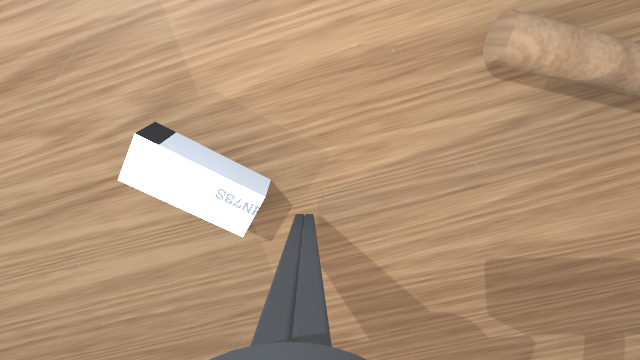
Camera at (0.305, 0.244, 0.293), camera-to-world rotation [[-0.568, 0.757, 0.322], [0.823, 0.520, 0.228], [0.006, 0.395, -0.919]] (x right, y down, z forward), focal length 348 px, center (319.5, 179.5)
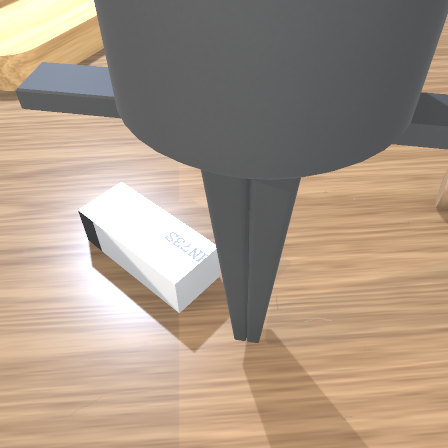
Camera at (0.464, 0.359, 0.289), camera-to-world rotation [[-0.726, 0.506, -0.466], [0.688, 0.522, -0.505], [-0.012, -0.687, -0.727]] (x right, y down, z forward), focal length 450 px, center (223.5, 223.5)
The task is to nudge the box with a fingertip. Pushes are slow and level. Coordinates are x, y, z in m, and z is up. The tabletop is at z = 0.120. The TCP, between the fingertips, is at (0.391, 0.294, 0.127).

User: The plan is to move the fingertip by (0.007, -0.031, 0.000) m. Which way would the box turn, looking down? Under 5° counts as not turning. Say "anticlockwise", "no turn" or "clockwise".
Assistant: no turn
